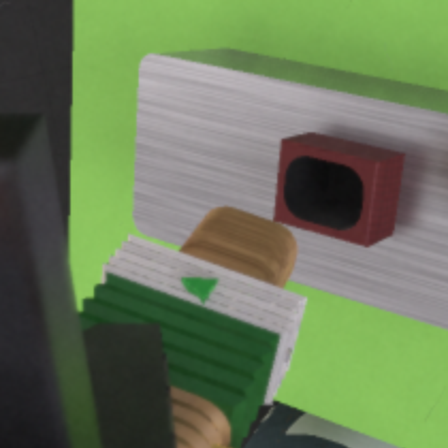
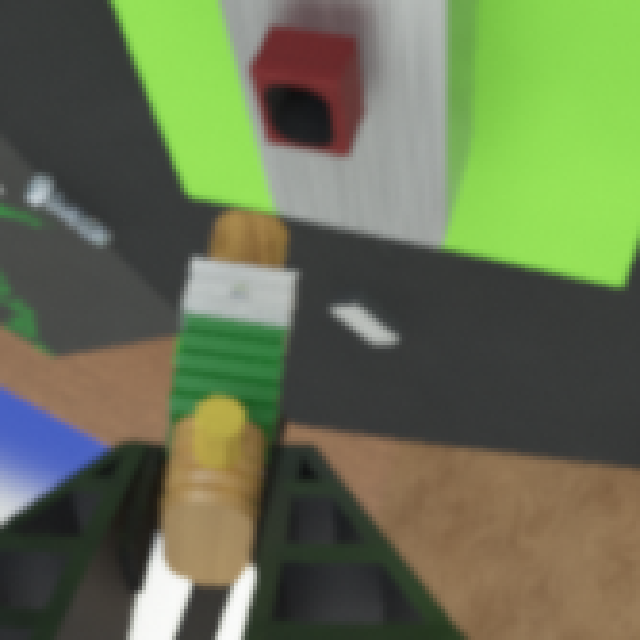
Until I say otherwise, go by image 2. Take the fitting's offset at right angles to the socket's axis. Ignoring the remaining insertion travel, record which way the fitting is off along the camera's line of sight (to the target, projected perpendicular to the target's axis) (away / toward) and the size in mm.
Toward, 4.7 mm
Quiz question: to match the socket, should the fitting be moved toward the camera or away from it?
Away from it
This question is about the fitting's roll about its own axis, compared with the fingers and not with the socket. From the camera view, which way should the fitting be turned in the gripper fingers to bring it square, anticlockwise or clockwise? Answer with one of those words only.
anticlockwise
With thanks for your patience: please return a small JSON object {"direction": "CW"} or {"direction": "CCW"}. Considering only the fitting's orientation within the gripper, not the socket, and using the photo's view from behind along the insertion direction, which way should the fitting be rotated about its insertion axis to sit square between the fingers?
{"direction": "CCW"}
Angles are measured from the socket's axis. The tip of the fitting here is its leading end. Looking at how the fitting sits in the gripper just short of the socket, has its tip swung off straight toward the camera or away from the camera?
Its tip has swung 19° away from the camera.
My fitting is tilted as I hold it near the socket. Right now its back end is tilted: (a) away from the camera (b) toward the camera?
b
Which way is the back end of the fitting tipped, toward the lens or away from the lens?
Toward the lens
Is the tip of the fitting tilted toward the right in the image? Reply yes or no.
no
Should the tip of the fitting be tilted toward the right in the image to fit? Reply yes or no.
yes
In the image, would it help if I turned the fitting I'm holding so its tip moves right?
Yes
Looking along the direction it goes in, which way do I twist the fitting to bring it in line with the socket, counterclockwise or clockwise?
Twist it 12° counterclockwise.
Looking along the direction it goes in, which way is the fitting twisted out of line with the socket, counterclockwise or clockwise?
It's twisted 12° clockwise out of line.
